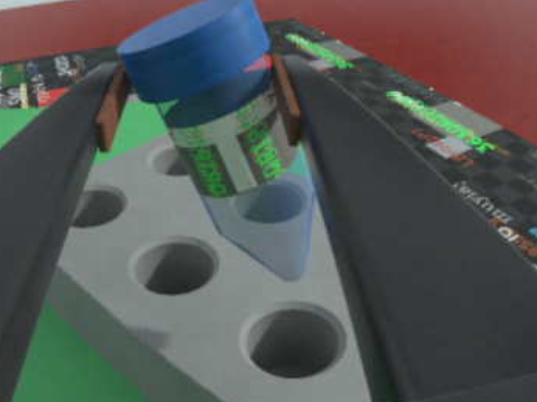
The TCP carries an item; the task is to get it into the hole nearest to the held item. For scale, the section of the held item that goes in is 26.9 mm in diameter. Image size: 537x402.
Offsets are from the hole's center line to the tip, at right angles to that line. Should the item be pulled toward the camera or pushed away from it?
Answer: pulled

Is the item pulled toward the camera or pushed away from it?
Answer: pushed

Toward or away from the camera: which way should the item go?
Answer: Toward the camera

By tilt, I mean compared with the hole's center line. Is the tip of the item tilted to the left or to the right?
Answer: The tip is tilted to the right.

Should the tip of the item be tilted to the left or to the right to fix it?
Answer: The tip should be tilted to the left.

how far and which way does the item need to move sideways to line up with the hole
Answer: 1 mm right

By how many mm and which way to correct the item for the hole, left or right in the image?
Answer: 1 mm right
